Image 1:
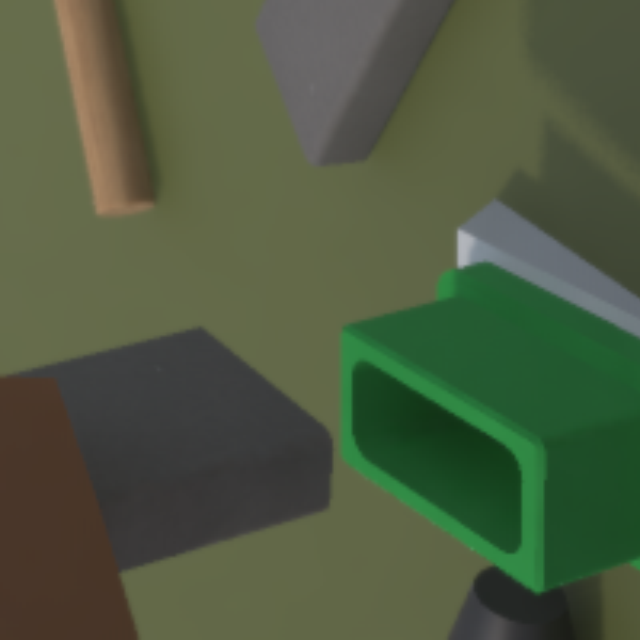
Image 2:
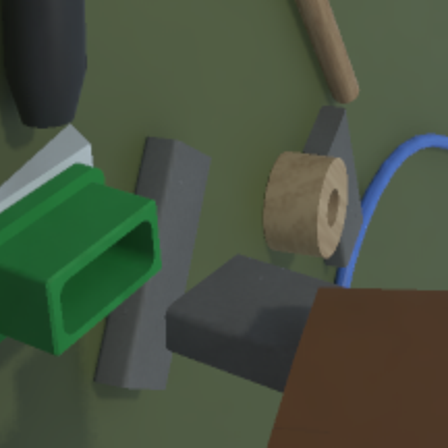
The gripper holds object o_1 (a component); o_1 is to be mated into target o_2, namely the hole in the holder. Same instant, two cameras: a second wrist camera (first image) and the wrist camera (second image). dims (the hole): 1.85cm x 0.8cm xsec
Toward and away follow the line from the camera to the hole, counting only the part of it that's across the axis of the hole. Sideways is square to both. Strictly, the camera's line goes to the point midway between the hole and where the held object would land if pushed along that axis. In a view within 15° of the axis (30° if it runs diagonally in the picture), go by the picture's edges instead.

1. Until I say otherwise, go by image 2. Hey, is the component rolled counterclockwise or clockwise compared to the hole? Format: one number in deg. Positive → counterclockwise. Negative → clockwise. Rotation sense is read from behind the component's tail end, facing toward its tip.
-5.3

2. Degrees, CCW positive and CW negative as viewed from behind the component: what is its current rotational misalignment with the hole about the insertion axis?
-5.3°

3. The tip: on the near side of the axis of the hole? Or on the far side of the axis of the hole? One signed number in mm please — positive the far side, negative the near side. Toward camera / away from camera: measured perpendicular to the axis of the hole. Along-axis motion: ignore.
6

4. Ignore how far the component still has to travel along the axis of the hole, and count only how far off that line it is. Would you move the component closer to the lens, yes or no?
Yes
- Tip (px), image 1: (259, 415)
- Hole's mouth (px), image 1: (432, 452)
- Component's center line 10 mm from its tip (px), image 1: (142, 447)
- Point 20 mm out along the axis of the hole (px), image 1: (203, 520)
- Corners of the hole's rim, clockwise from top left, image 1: (352, 351), (522, 455), (521, 564), (352, 450)
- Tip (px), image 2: (205, 300)
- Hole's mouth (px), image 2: (109, 275)
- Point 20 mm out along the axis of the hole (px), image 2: (233, 318)
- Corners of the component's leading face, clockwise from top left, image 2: (165, 308), (240, 251), (241, 293), (166, 353)
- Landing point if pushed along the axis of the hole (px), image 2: (136, 277)
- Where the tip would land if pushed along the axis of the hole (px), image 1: (386, 380)

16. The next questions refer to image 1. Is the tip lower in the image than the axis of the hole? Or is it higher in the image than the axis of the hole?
Higher

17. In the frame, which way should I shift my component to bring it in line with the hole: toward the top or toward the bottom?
bottom
